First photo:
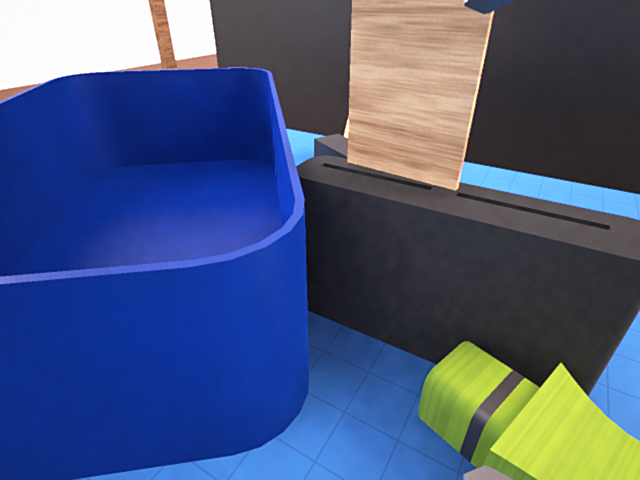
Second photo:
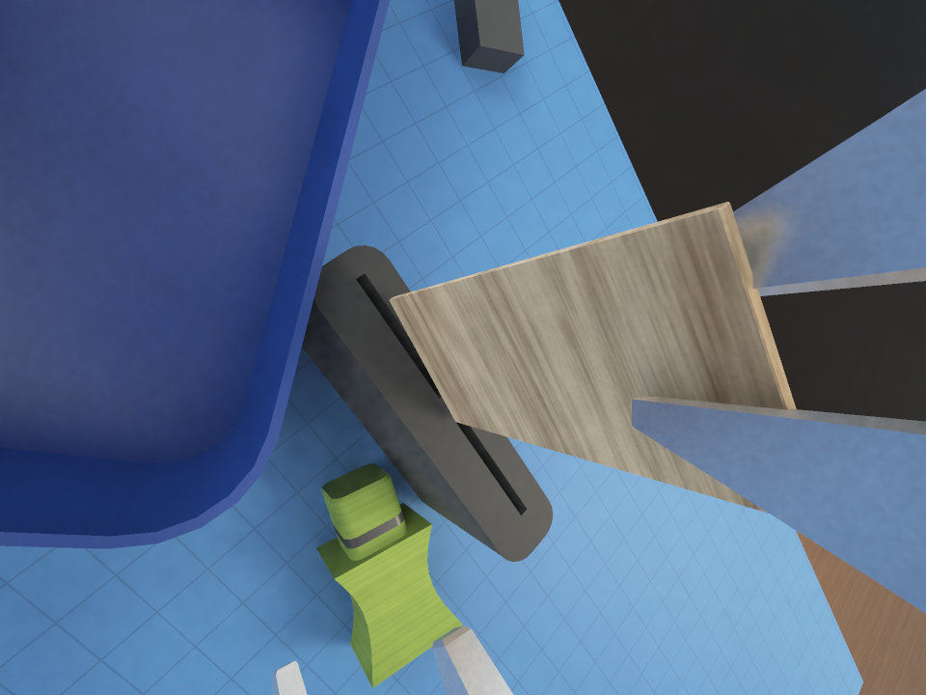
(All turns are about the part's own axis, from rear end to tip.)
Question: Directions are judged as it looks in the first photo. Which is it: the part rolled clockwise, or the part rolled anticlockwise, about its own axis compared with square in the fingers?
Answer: Anticlockwise
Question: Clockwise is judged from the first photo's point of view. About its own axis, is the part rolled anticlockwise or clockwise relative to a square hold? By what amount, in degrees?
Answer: 31 degrees anticlockwise
